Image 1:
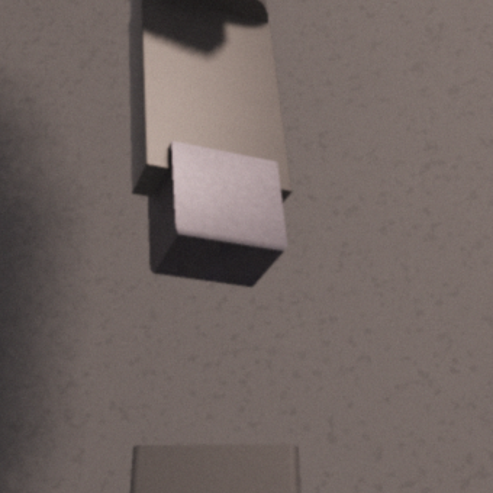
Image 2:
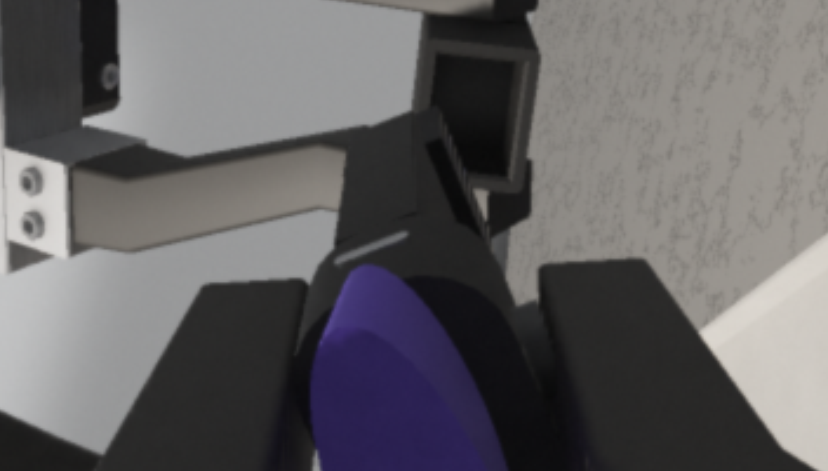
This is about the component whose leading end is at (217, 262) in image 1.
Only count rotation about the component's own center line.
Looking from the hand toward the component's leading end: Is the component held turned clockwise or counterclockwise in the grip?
Counterclockwise
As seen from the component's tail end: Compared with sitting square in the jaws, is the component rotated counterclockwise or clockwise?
Counterclockwise
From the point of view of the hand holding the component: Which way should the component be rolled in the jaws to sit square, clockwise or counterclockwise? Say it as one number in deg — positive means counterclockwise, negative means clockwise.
-18.4
